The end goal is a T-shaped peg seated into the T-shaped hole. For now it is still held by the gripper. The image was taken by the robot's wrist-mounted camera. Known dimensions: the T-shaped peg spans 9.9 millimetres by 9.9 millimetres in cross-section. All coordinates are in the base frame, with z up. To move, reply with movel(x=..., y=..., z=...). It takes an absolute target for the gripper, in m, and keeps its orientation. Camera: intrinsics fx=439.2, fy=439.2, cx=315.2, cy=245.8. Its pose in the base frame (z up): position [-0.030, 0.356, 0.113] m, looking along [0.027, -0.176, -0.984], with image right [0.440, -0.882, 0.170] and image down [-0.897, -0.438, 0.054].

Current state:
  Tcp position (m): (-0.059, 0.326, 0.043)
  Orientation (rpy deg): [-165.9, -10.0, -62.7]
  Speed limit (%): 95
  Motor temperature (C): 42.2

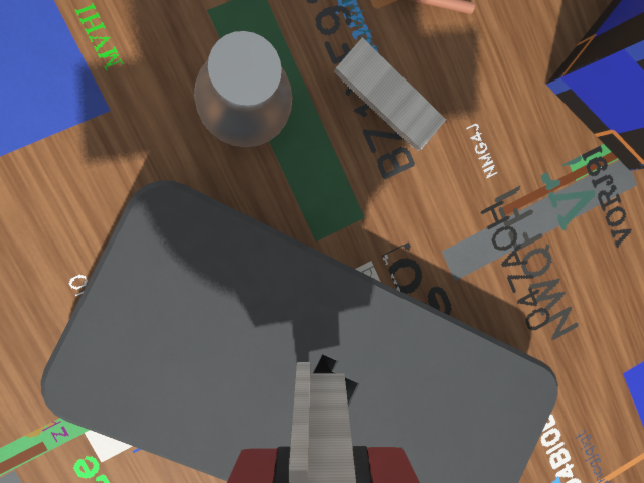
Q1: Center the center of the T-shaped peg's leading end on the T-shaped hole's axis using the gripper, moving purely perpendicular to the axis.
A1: movel(x=-0.061, y=0.320, z=0.043)

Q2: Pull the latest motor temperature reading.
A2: 42.2 C
